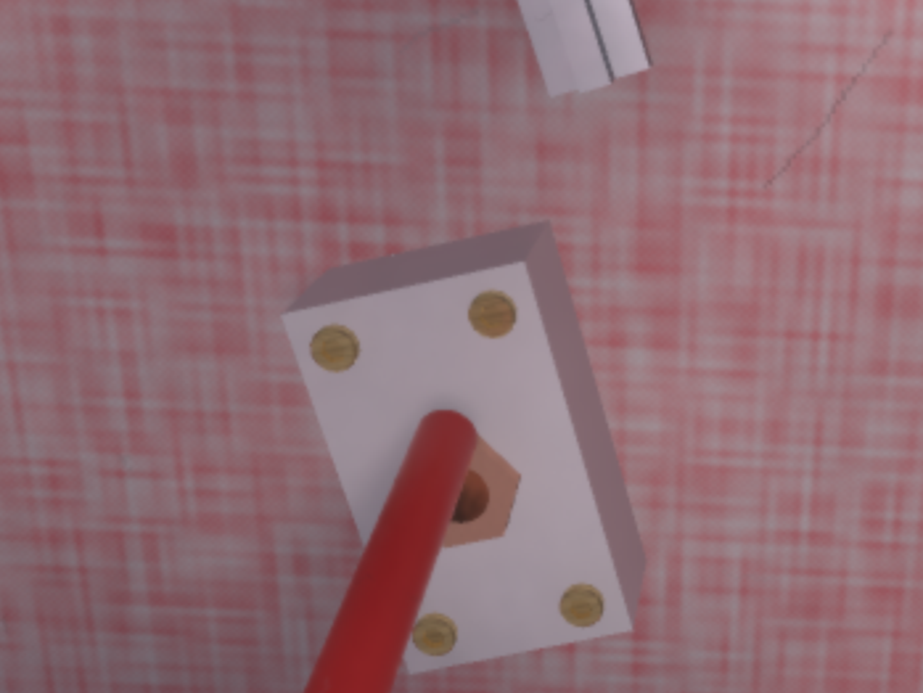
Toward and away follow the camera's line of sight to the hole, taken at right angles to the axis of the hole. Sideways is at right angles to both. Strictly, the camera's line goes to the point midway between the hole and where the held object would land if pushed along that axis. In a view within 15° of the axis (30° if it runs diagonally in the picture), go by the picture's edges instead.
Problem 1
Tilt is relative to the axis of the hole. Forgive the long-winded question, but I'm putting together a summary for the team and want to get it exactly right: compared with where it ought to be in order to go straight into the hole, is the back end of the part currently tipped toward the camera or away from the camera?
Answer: Away
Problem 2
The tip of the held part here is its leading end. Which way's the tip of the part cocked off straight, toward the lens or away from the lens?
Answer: Toward
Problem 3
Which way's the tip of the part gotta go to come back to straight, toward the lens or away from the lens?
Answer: Away
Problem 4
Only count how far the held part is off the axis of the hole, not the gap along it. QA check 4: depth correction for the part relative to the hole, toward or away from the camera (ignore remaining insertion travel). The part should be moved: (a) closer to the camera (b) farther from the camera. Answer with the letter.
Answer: b
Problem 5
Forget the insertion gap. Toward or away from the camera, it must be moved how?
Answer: Away from the camera
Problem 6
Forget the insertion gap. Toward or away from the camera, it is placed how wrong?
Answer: Too much toward the camera
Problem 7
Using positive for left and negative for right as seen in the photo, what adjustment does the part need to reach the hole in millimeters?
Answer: -4.6 mm
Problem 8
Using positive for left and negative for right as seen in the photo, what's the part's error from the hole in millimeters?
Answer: +4.6 mm
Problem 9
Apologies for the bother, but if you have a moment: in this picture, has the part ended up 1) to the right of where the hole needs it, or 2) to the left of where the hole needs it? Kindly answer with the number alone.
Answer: 2
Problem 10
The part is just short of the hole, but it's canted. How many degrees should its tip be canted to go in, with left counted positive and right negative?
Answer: -3.9°
